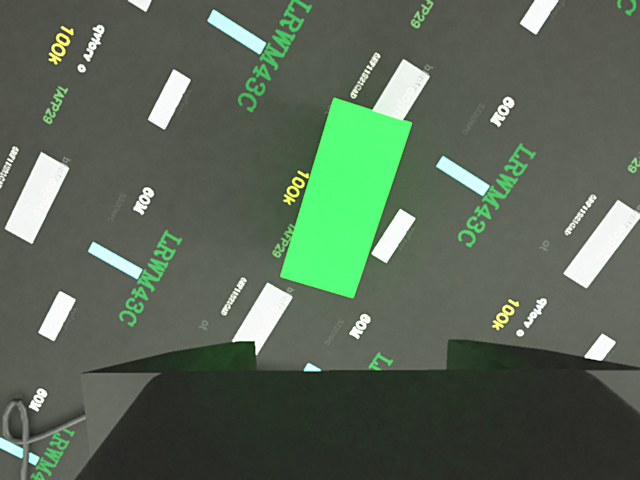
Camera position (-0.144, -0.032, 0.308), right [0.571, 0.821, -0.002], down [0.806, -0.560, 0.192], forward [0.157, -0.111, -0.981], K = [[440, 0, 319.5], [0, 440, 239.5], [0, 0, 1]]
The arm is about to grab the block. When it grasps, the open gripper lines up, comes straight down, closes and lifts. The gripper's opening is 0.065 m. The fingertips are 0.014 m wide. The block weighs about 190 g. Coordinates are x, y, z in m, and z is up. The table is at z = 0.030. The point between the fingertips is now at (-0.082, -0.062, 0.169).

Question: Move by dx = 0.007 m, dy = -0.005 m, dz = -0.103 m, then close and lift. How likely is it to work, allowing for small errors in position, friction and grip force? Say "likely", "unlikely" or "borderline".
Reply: unlikely

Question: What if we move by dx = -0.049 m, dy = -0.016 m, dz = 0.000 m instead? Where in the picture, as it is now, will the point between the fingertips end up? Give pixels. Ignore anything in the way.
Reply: (228, 270)

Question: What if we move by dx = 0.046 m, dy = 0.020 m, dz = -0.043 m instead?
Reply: (440, 369)

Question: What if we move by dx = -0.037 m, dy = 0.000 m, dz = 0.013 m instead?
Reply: (284, 283)
